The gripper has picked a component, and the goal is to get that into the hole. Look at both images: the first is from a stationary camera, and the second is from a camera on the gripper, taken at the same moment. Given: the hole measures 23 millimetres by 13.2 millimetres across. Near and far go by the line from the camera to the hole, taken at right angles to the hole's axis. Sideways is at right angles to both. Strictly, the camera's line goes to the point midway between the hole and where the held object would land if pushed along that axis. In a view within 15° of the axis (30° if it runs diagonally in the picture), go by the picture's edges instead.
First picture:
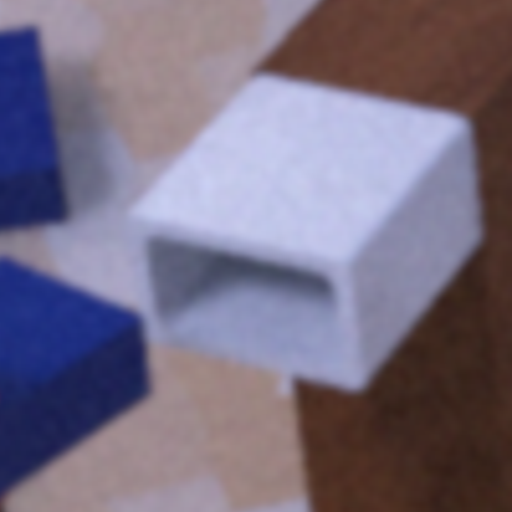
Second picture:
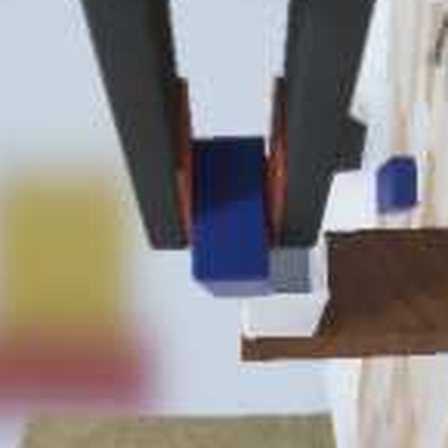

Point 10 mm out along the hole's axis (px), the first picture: (199, 354)
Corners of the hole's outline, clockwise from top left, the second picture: (251, 192), (312, 191), (318, 292), (254, 294)
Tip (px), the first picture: (79, 322)
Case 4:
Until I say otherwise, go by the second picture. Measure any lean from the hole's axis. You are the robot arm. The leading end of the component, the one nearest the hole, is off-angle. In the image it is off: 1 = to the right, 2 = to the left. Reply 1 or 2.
1
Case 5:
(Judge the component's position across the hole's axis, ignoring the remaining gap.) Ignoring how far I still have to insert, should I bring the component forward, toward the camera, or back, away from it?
I should bring it back.
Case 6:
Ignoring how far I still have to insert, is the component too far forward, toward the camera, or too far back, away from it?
It's too far forward.
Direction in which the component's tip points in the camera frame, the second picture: [0.08, 0.22, 0.97]
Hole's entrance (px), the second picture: (284, 241)
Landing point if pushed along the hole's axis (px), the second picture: (241, 275)
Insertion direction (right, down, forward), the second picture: [0.03, 0.43, 0.90]
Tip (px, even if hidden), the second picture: (241, 242)
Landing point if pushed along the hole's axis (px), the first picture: (173, 219)
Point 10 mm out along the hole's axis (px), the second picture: (287, 223)
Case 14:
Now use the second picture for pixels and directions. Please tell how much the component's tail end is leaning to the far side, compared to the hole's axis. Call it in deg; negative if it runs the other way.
-13
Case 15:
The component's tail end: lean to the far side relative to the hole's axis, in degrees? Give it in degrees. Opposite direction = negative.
-13
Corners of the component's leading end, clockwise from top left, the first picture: (7, 257), (144, 315), (152, 388), (17, 329)
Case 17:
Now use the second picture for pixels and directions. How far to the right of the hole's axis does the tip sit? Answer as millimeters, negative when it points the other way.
-8.3
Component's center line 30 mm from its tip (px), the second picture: (232, 214)
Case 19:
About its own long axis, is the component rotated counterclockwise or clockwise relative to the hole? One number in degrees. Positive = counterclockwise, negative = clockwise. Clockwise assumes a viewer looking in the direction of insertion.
0
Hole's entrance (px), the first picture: (244, 302)
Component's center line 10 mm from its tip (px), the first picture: (11, 367)
